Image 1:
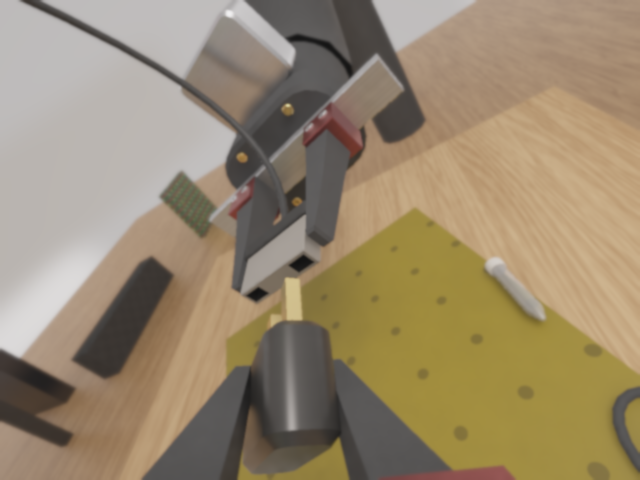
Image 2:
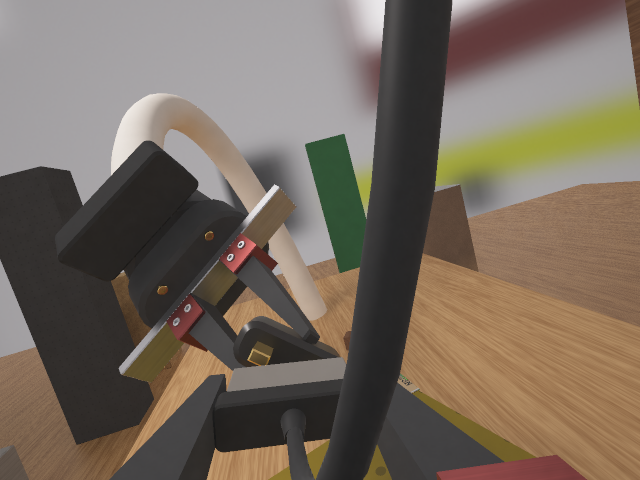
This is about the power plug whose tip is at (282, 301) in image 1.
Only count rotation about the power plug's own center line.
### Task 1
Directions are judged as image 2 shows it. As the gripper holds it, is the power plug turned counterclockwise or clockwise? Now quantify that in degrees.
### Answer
14° counterclockwise
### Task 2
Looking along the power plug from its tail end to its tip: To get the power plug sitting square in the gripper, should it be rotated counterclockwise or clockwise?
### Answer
counterclockwise
